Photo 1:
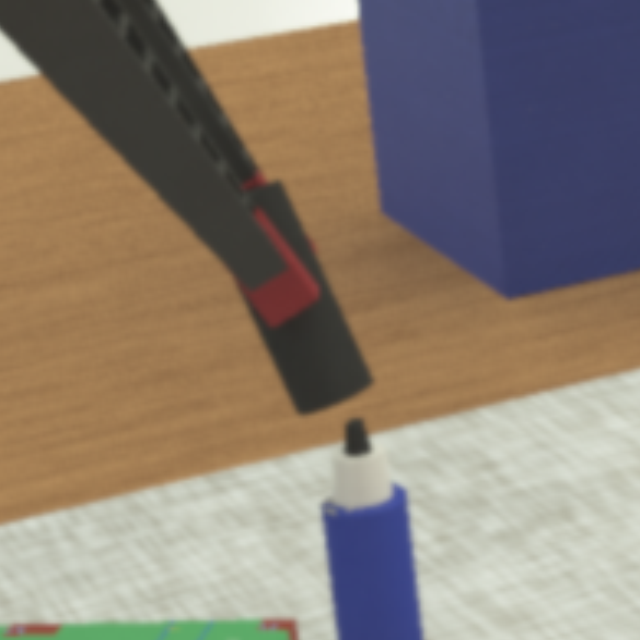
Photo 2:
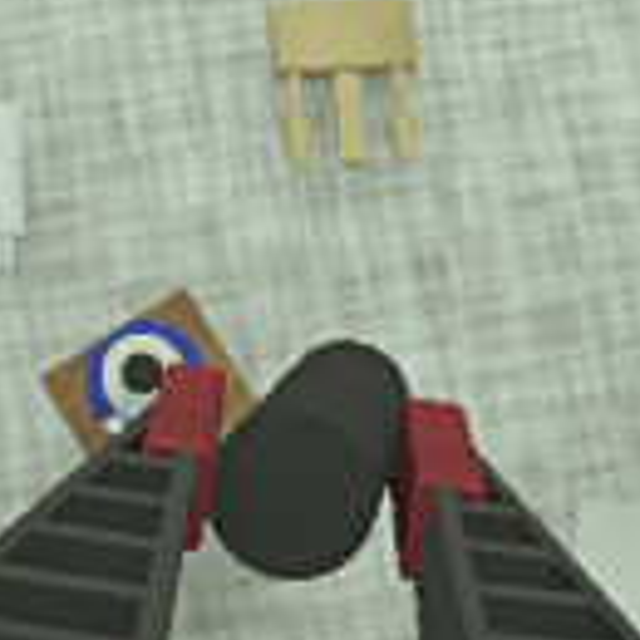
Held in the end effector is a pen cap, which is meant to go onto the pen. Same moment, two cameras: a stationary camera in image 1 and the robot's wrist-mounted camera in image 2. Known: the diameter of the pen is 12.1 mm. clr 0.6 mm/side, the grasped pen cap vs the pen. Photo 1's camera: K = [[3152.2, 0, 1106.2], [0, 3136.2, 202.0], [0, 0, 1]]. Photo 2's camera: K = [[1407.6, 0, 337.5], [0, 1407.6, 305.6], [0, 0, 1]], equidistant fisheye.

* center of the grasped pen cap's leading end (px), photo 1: (336, 398)
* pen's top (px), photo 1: (354, 421)
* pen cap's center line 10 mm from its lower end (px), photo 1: (315, 352)
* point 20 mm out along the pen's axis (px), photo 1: (343, 331)
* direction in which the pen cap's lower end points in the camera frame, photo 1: [0.37, 0.91, 0.20]
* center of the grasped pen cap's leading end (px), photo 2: (346, 404)
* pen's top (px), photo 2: (139, 367)
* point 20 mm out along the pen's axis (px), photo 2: (130, 348)
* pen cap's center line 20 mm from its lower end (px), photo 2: (324, 440)
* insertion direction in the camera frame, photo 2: [-0.09, 0.15, 0.98]
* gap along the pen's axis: 15.6 mm
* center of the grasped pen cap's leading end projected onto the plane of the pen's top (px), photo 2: (335, 414)
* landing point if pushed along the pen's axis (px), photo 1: (345, 470)
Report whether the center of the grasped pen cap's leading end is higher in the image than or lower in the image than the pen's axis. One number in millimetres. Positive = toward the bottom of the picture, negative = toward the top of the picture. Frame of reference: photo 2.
6.0
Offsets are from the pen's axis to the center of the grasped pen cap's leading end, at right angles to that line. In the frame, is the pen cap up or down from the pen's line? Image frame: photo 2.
It's down from the line in the frame.
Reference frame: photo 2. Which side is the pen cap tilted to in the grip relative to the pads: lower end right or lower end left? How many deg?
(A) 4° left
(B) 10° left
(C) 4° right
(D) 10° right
D
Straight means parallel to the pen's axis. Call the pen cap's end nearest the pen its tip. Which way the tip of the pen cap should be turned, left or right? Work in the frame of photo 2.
It should be turned to the left.
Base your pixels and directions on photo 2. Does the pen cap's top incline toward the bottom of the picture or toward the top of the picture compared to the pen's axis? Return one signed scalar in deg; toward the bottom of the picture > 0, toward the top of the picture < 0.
16
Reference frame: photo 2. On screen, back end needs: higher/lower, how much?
Higher, 16°
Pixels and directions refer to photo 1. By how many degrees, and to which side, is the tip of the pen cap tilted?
17° to the right
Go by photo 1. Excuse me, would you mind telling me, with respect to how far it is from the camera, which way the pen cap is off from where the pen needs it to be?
Too near the camera
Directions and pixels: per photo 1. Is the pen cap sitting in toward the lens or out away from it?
in
